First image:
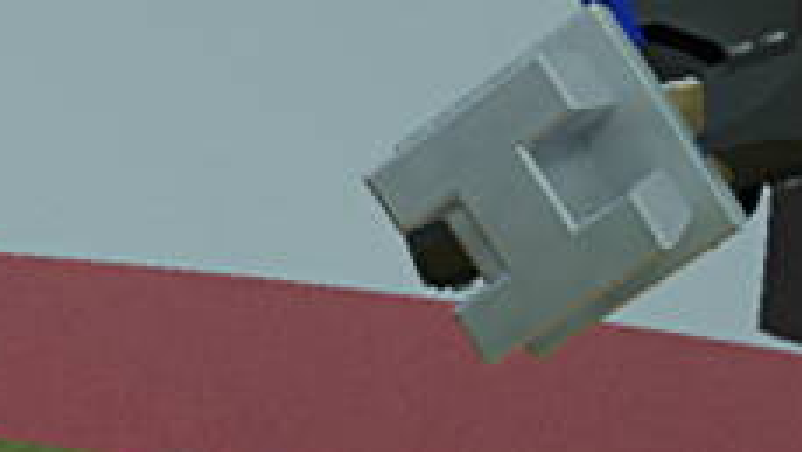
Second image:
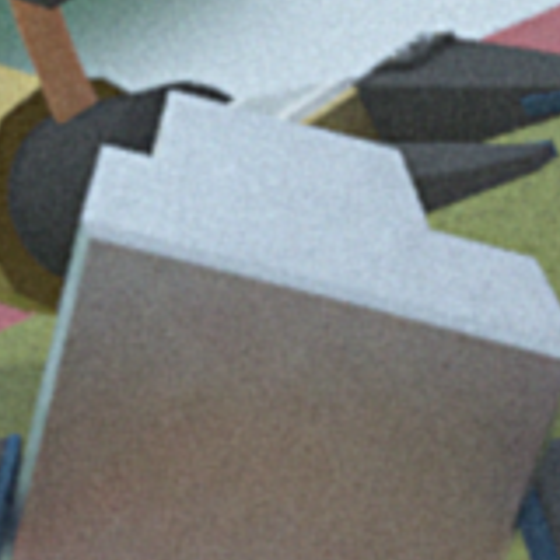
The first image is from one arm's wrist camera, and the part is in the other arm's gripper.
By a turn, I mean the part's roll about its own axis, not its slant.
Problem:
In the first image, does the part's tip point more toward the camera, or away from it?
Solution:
toward
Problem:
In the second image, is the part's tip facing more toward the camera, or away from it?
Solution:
away
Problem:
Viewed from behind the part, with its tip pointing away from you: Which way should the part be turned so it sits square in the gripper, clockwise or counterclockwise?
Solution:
counterclockwise
